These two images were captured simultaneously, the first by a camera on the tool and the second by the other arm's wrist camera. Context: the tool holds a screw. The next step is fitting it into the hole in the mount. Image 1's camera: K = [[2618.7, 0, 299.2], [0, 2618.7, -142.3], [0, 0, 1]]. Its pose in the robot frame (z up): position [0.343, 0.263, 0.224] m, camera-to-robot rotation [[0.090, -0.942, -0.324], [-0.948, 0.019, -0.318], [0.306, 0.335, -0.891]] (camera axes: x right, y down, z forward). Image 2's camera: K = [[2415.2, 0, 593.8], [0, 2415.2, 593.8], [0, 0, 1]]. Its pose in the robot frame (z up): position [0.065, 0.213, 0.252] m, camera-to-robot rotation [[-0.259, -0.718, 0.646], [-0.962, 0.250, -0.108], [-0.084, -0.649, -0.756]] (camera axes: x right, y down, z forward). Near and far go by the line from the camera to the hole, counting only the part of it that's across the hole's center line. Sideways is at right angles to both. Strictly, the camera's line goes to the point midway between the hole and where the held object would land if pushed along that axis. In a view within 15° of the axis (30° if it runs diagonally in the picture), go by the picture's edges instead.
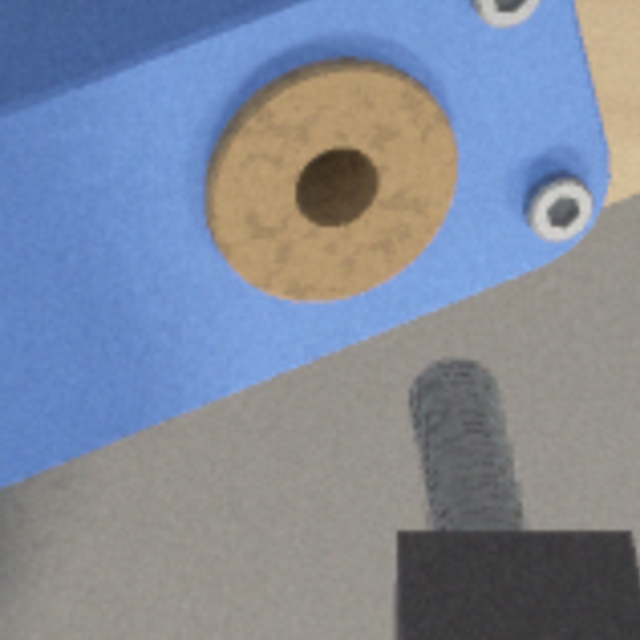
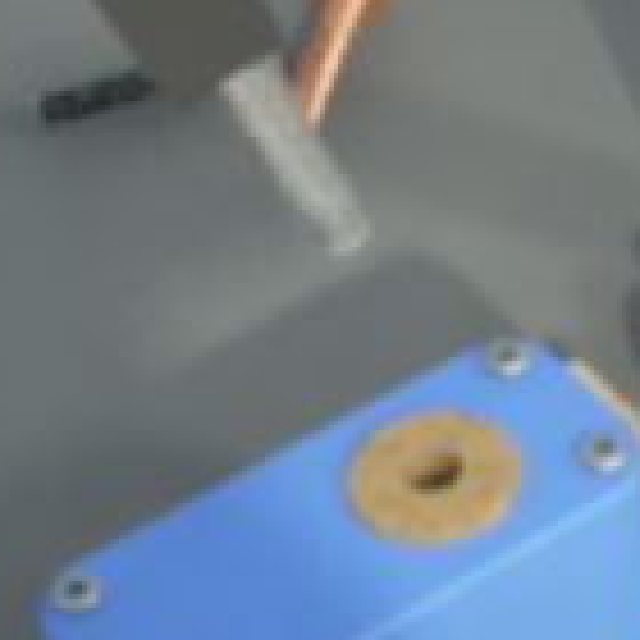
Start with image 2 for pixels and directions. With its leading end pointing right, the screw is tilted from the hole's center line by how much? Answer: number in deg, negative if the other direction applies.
15.2
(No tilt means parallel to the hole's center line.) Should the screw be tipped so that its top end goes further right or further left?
right
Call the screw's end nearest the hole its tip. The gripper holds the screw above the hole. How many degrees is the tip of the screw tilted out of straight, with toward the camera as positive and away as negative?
-2.3°
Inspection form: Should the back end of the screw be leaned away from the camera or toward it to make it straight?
The back end should be leaned 2.3° away from the camera.
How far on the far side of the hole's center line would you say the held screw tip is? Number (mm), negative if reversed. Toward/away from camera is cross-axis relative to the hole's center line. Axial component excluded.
2.3
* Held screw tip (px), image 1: [453, 395]
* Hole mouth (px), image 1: [336, 187]
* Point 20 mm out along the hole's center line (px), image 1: [429, 317]
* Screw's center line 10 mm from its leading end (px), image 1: [470, 485]
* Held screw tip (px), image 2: [345, 234]
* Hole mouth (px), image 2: [432, 470]
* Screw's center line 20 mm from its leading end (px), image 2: [260, 96]
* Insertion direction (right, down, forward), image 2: [0.08, 0.65, 0.76]
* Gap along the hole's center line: 34.1 mm
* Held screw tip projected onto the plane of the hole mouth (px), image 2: [394, 463]
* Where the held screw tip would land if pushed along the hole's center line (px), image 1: [291, 160]
